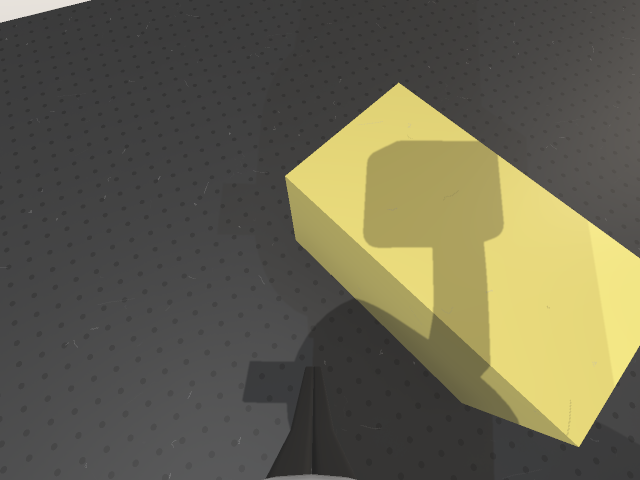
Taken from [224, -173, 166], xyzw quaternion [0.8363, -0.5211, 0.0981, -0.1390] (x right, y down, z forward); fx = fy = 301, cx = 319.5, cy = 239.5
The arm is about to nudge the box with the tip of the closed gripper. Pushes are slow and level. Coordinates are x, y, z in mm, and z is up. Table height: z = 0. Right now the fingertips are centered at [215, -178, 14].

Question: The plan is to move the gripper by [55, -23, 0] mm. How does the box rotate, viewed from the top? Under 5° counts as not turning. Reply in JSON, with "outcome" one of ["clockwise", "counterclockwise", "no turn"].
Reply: {"outcome": "no turn"}
